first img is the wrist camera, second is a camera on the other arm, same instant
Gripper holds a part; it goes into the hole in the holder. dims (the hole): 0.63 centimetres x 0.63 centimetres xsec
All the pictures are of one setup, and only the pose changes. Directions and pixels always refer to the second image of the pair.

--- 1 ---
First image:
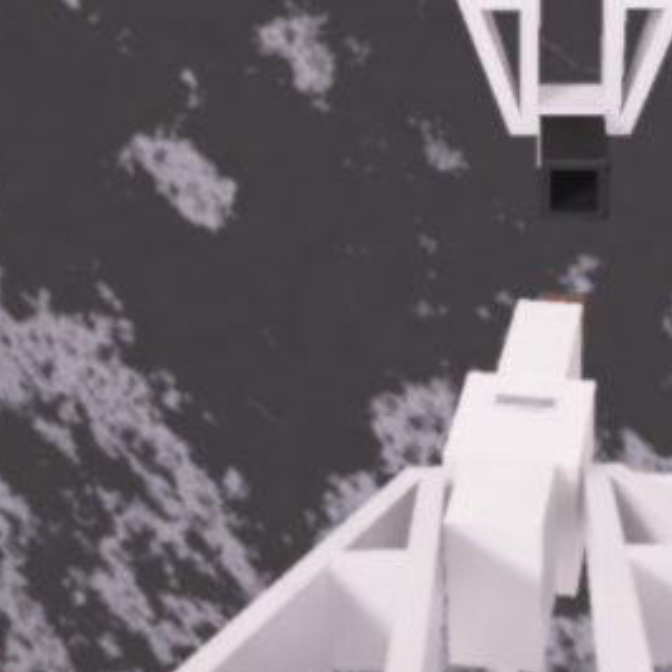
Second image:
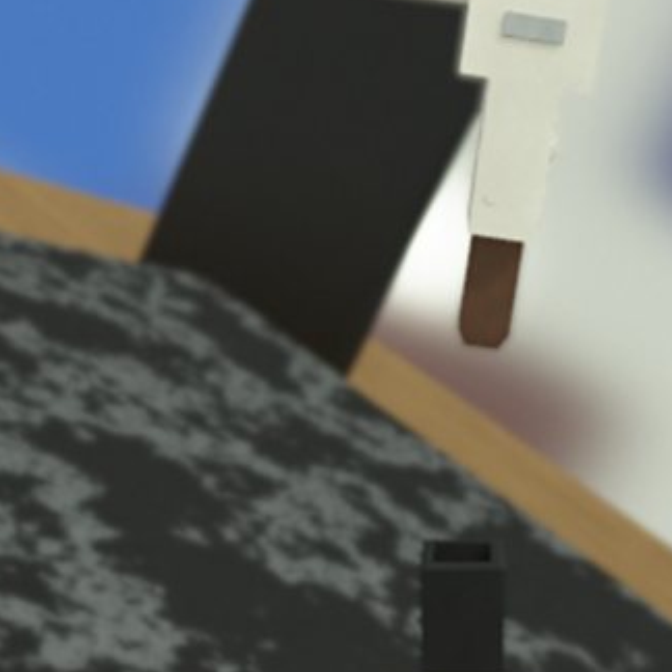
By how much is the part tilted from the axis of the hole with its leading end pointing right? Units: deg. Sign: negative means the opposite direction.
-8.4
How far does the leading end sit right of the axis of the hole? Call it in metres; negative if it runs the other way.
0.002
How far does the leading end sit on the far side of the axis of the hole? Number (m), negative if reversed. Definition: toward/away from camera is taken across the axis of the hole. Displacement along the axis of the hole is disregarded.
0.003
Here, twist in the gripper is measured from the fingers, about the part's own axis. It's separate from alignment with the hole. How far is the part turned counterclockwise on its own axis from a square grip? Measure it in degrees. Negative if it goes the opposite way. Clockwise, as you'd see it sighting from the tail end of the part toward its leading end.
-0.4

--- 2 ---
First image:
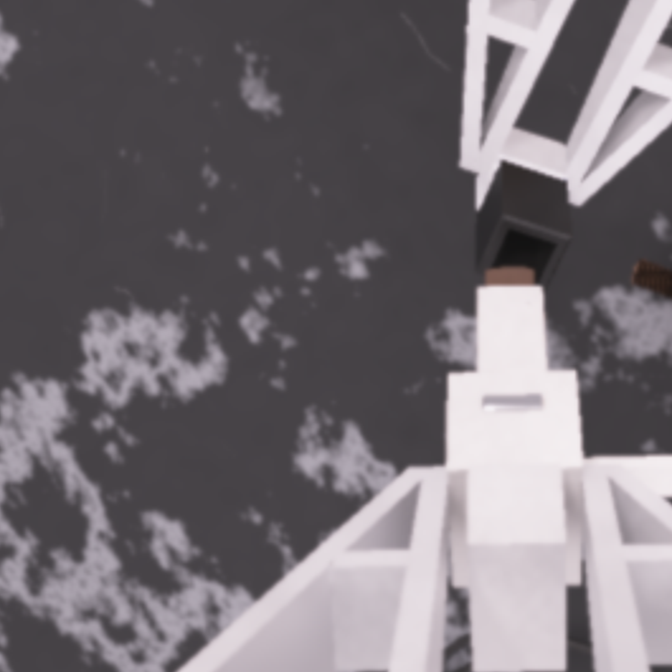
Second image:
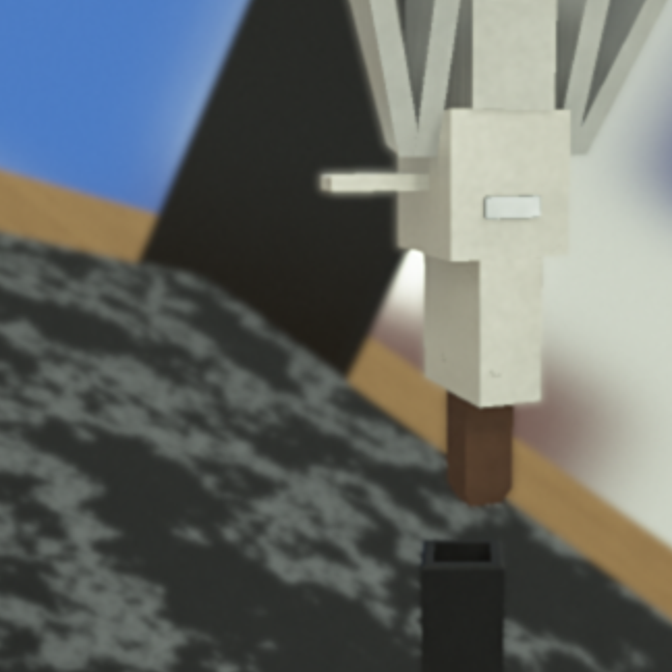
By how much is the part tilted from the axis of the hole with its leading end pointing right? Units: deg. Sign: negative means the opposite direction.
0.1
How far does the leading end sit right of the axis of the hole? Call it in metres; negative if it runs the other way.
0.002
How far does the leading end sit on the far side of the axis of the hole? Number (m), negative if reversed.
0.000
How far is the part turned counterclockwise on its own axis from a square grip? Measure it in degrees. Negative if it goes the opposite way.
0.0

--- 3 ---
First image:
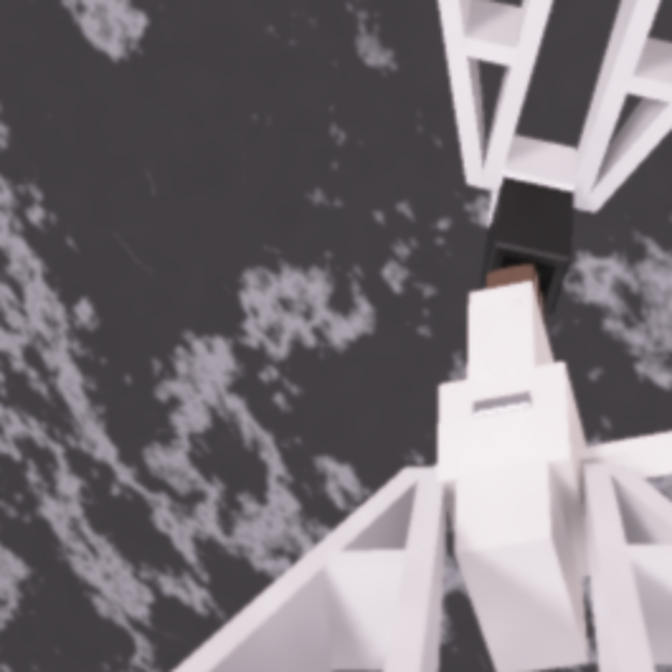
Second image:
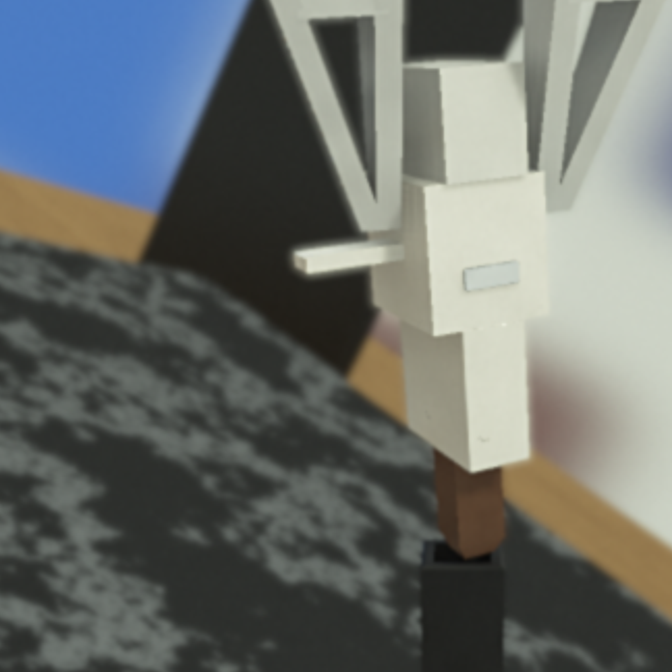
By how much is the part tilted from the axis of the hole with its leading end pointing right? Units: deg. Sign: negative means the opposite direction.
3.2
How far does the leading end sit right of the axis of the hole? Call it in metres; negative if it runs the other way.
0.001
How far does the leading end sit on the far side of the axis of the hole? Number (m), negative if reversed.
0.000
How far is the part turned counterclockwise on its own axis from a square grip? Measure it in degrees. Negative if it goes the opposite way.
12.0

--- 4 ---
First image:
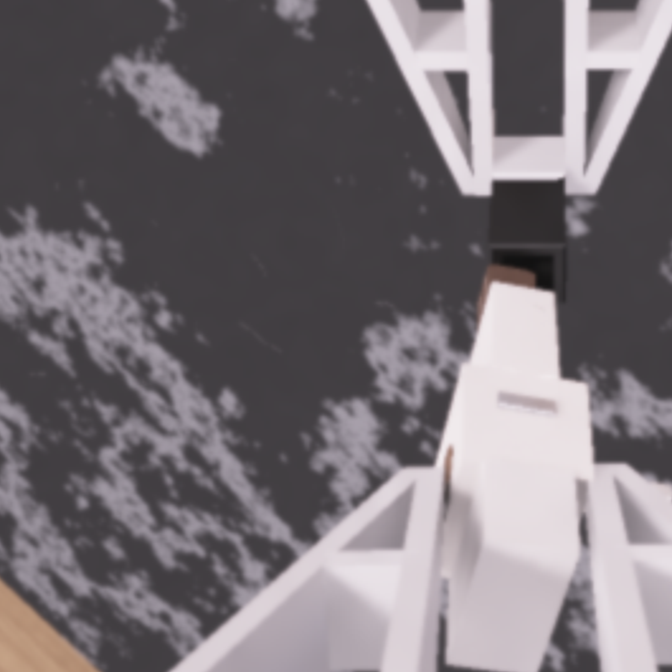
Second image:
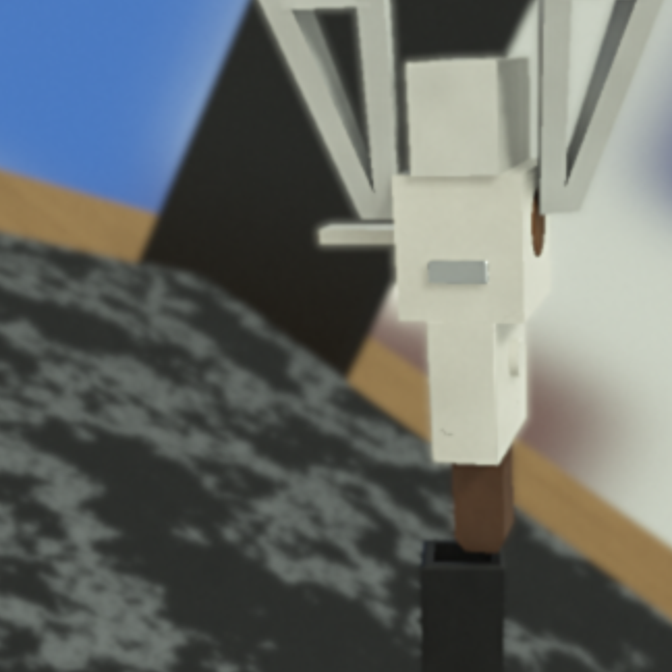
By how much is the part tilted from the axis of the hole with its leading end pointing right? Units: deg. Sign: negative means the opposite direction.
1.9
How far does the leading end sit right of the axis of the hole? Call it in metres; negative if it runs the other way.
0.003
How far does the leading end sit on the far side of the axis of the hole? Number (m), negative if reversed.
0.000
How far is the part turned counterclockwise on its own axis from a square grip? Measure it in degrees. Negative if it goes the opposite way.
-13.8
